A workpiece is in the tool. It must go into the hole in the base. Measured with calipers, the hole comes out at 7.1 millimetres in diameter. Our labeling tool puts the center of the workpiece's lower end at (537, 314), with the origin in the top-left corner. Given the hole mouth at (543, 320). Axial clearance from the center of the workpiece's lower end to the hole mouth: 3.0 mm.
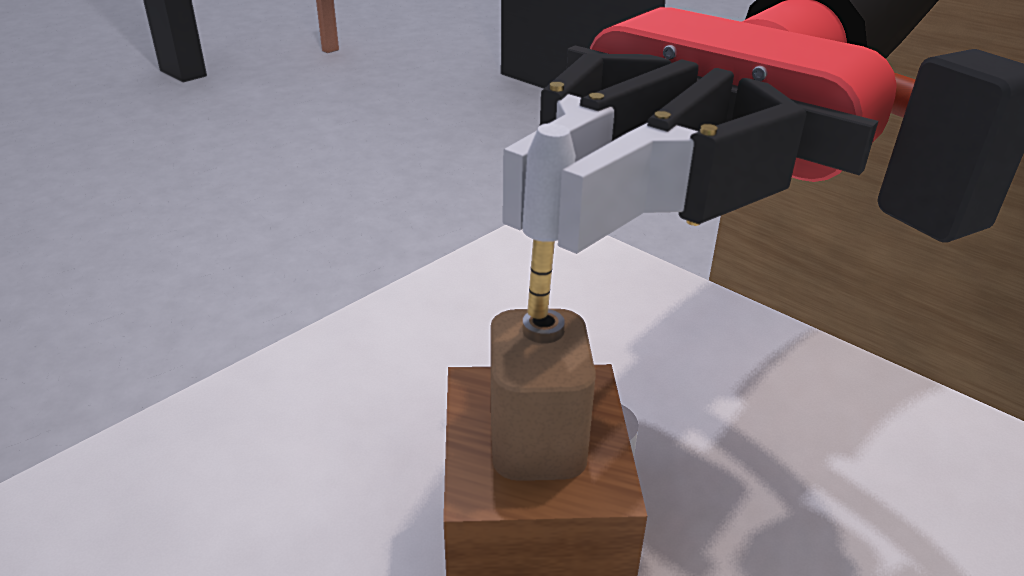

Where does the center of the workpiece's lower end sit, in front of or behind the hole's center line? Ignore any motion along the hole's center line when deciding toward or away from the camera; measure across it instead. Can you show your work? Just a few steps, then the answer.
Tip at (537, 314), hole at (543, 320)
Gap along the axis ≈ 3.0 mm
Pushed straight in, it lands at (537, 322)
Its miss has a component of 2.1 px toward the viewer
Scale that way ≈ 1.93 px/mm
Offset = 2.1 / 1.93 = 1.1 mm
Answer: In front
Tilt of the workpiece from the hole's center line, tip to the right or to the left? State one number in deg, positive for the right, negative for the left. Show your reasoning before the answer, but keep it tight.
Tip at (537, 314)
50 mm back along its center line: (550, 166)
If it were straight, that would be at (543, 165)
The difference has a component of 7.0 px to the right
At about 3.69 px/mm, that's 7.0 / 3.69 = 1.9 mm
Its top leans asin(1.9 / 50) = 2° that way, so its tip points to the left
Answer: -2
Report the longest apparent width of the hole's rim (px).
23
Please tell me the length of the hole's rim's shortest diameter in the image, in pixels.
14
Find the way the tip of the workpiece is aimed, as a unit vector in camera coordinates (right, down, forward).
[-0.05, 0.83, 0.56]
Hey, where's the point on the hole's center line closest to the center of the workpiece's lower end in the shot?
(544, 312)
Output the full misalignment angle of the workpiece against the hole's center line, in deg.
2
